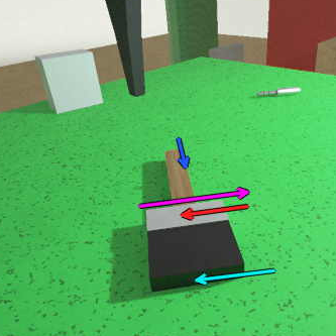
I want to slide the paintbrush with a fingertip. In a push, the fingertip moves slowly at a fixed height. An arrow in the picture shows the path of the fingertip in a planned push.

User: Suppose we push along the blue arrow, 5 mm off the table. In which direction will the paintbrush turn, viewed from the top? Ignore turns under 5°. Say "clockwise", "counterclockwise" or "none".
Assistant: none
